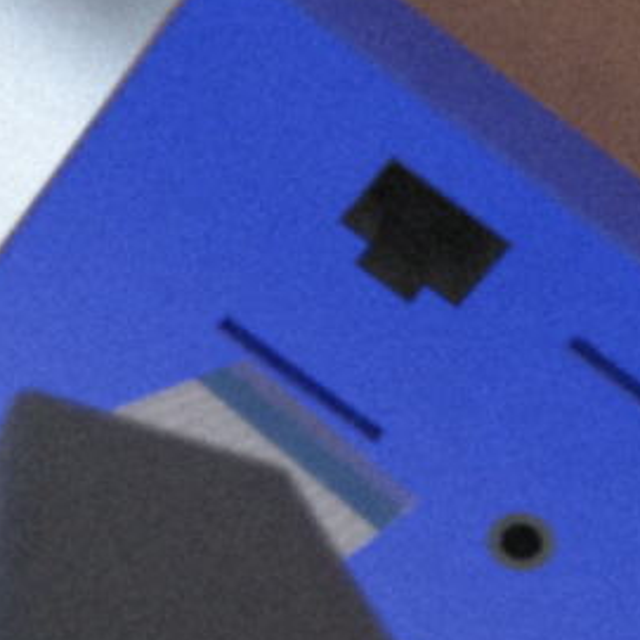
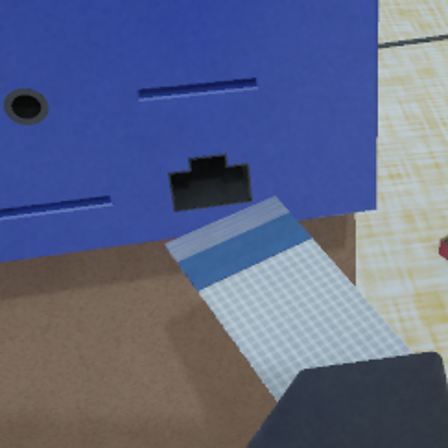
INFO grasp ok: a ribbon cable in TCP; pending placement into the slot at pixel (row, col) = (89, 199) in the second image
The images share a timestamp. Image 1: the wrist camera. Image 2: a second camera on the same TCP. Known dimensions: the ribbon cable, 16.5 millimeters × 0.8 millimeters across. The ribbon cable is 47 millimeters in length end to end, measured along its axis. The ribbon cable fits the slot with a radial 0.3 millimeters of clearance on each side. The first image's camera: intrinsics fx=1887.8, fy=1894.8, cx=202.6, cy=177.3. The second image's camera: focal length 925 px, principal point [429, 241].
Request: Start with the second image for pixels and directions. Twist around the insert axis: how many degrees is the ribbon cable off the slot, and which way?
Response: 5°, counterclockwise
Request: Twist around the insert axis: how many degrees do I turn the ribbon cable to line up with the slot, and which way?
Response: 5°, clockwise
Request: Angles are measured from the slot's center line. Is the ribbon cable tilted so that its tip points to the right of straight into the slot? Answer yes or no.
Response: no
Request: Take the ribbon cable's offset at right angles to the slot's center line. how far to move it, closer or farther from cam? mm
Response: closer, 8 mm
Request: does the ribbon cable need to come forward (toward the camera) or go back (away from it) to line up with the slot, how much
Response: forward, 8 mm
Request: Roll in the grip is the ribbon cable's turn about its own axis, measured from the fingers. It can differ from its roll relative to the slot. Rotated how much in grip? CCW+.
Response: -2°
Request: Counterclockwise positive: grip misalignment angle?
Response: -2°
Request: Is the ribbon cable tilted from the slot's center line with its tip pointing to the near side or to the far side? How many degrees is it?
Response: 7 degrees to the near side
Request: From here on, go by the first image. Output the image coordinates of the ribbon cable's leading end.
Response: [328, 431]
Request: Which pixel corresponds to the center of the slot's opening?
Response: [300, 380]
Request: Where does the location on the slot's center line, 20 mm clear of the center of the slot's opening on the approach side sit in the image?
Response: [266, 493]
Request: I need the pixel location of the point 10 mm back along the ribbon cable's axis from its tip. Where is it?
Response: [282, 456]
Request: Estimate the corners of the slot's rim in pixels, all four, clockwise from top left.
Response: [226, 316], [384, 432], [375, 443], [216, 327]
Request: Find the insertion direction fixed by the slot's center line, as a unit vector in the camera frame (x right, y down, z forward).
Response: [0.18, -0.33, 0.93]
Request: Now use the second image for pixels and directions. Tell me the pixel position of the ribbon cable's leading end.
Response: [221, 221]
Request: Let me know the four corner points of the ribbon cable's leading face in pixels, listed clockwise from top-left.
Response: [164, 243], [275, 195], [275, 199], [165, 247]
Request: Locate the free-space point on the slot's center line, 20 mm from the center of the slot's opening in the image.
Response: [214, 160]
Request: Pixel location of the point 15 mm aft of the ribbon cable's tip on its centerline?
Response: [276, 288]
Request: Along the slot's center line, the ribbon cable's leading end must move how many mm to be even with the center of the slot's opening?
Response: 22 mm
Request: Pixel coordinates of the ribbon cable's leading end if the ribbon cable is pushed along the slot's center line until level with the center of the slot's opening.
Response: [204, 138]
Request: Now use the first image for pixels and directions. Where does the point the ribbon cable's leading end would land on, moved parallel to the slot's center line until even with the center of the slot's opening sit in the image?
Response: [359, 312]
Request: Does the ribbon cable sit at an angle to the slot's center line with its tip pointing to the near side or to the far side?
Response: far side
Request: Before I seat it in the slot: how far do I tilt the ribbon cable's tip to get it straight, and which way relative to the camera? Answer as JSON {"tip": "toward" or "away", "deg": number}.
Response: {"tip": "toward", "deg": 13}
